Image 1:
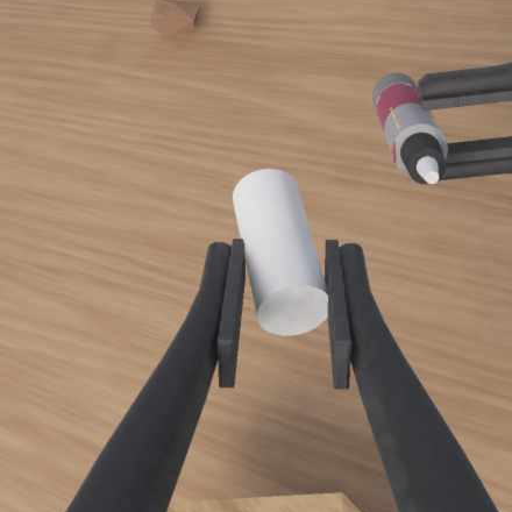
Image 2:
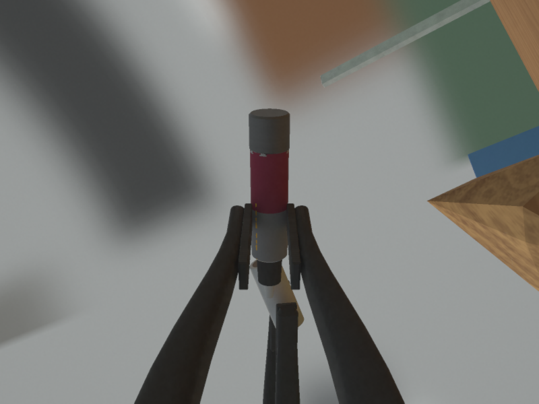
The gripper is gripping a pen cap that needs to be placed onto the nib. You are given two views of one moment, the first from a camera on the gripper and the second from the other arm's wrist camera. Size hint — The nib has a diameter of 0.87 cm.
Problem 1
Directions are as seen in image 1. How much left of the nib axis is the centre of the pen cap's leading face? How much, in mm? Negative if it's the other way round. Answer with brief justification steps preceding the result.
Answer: Leading end at (265, 193), nib at (432, 177)
Gap along the axis ≈ 4.7 mm
Pushed straight on, it lands at (265, 184)
Its miss has a component of 164.9 px left
Scale that way ≈ 5.05 px/mm
Offset = 164.9 / 5.05 = 32.7 mm
Answer: 32.7

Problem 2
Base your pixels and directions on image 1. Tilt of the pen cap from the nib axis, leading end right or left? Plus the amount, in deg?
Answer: 6 degrees left

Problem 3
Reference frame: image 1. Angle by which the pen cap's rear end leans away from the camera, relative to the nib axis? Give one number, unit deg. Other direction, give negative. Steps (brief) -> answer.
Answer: Leading end at (265, 193)
30 mm back along its center line: (293, 309)
If it were straight, that would be at (260, 259)
The difference has a component of 61.3 px farther from the camera
At about 5.41 px/mm, that's 61.3 / 5.41 = 11.3 mm
Its rear end leans asin(11.3 / 30) = 22° that way, so its leading end points closer to the camera
Answer: 22
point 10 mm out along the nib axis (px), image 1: (440, 195)
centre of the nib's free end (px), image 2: (269, 296)
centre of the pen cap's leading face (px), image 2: (263, 261)
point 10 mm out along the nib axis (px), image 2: (269, 320)
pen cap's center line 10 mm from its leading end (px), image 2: (272, 282)
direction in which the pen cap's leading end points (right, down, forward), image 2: [-0.37, -0.90, -0.23]
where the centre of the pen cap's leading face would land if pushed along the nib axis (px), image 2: (263, 251)

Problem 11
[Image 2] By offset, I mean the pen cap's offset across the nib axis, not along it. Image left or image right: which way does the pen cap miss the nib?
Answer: Image left

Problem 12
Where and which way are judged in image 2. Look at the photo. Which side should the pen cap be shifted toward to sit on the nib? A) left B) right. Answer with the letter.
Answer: B
